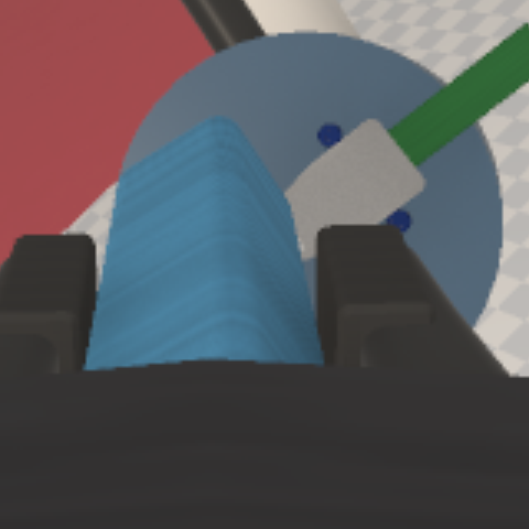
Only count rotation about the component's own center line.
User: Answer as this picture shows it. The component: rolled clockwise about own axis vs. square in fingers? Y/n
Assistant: No

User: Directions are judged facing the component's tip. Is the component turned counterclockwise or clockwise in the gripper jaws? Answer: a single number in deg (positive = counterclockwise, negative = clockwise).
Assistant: -31

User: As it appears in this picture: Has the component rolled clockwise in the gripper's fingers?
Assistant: No
